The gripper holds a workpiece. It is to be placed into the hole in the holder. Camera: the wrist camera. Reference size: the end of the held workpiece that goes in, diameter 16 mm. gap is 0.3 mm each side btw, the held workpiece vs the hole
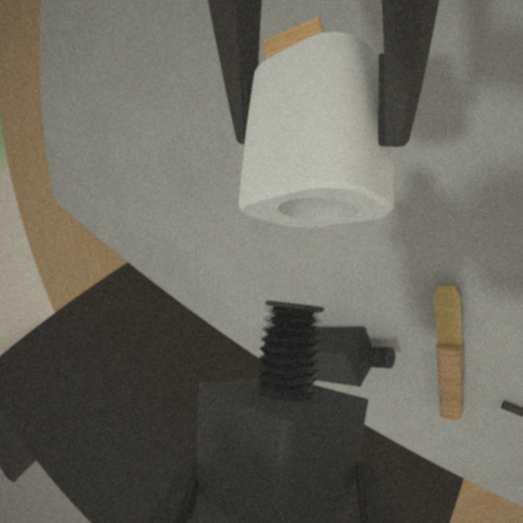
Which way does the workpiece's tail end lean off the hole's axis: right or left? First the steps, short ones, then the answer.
Leading end at (294, 303)
50 mm back along its center line: (276, 481)
If it were straight, that would be at (291, 482)
The difference has a component of 14.7 px left
At about 3.6 px/mm, that's 14.7 / 3.6 = 4.1 mm
Its tail end leans asin(4.1 / 50) = 5° that way, so its leading end points right
Answer: left

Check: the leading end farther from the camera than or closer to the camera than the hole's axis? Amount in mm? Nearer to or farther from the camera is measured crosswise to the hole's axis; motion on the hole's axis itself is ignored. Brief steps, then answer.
Leading end at (294, 303), hole at (318, 210)
Gap along the axis ≈ 18.8 mm
Pushed straight in, it lands at (297, 231)
Its miss has a component of 21.8 px farther from the camera
Scale that way ≈ 1.05 px/mm
Offset = 21.8 / 1.05 = 20.8 mm
Answer: farther, 20.8 mm
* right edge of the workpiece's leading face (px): (322, 306)
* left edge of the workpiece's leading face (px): (267, 300)
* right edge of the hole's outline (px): (358, 212)
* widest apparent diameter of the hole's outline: 80 px
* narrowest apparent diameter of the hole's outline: 23 px
